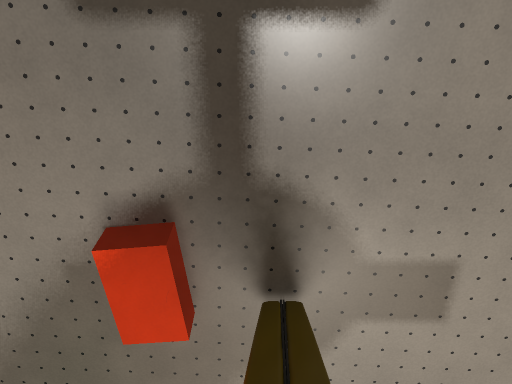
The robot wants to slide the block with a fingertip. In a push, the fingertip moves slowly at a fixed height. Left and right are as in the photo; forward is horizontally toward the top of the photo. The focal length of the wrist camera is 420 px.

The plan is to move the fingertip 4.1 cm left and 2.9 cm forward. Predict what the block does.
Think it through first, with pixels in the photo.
The push goes from (282, 308) to (142, 229).
In the photo, it goes mostly left.
The center of mass is at (148, 284).
The push's line passes above the center of mass.
Pushing left, above the center of mass, turns it counterclockwise.
Answer: It slides, and turns counterclockwise by about 35° (seen from above).

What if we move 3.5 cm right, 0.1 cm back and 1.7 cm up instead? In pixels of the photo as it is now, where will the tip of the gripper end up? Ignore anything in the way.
(409, 353)
